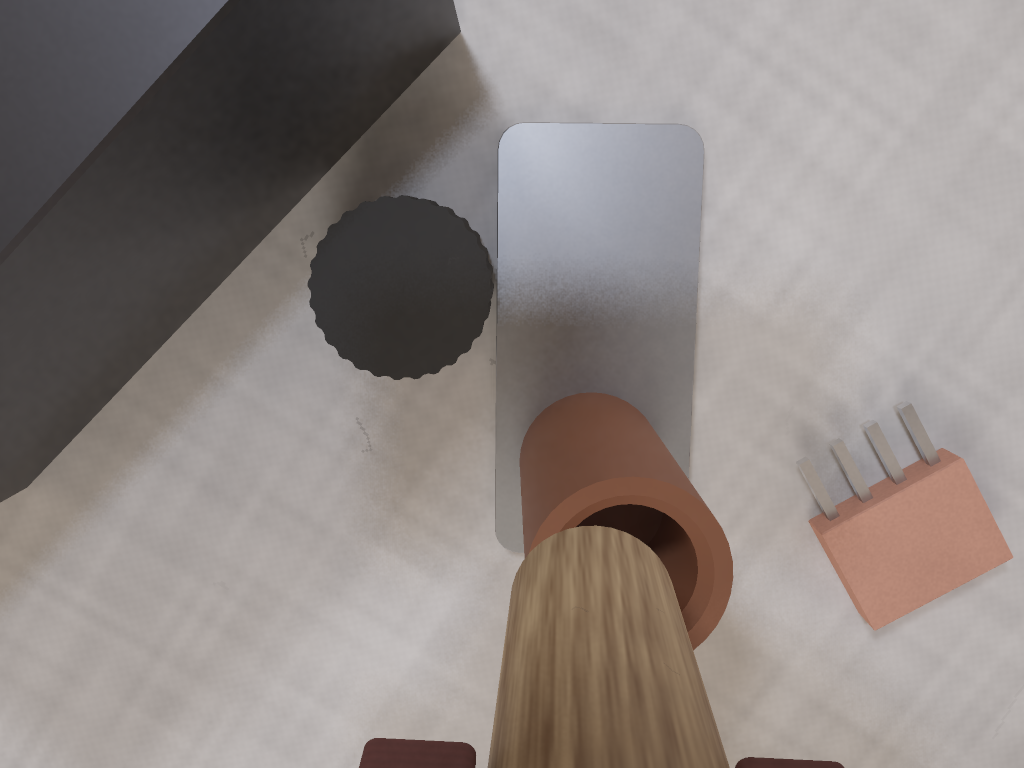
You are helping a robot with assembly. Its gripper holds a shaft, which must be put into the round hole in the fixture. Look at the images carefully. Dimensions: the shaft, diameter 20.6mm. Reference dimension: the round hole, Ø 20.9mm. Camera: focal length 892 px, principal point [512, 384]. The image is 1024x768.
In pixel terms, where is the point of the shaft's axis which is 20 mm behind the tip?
[598, 685]

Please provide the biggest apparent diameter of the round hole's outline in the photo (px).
143 px

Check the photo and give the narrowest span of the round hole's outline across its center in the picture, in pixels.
133 px

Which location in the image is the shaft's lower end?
[592, 604]

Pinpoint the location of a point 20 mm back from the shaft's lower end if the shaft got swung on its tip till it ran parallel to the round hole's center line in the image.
[610, 686]

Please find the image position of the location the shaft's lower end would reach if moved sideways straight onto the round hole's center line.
[648, 633]

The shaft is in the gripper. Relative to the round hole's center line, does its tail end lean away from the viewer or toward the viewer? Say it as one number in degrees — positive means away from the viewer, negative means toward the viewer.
-1

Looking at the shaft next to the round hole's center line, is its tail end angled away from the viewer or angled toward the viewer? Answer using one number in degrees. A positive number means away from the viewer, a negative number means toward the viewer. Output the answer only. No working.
-1

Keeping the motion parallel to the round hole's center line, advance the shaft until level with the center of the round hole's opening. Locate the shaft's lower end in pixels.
[580, 551]

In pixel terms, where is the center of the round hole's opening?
[629, 576]

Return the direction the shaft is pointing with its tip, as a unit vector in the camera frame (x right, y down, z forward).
[0.05, -0.17, 0.98]

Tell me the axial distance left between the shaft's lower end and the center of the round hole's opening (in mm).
18.0 mm

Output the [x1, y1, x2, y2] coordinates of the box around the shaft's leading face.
[510, 526, 674, 680]

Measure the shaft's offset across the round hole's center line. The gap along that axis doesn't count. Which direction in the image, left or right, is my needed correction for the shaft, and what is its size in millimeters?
Right, 5.8 mm

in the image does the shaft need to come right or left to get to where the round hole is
right

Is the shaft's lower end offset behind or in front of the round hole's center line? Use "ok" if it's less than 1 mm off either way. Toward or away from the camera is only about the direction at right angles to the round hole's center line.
In front

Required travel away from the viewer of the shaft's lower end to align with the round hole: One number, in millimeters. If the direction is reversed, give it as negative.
+5.8
